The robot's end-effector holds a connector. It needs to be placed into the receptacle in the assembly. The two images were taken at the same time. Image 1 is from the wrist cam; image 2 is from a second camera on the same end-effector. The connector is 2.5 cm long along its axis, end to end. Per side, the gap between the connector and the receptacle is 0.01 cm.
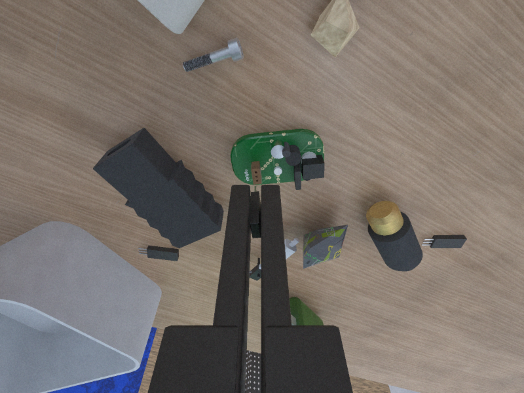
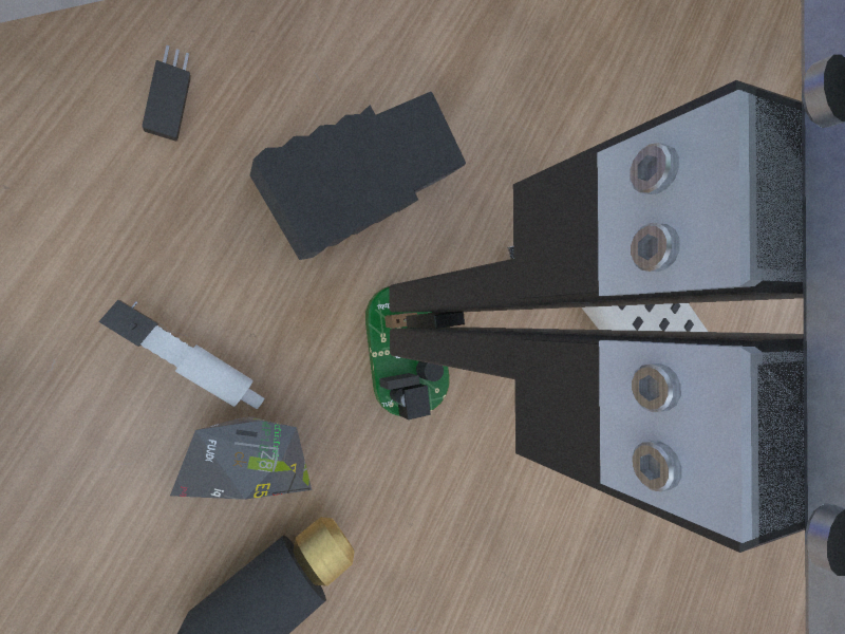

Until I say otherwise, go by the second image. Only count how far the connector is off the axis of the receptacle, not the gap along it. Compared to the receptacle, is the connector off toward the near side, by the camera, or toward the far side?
Toward the near side, 1.5 mm.

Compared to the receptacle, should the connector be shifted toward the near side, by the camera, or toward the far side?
Toward the far side, 1.5 mm.

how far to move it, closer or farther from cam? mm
farther, 1.5 mm

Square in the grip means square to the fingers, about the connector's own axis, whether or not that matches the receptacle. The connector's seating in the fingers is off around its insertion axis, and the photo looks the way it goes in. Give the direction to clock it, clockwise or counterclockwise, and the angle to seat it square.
clockwise, 6°
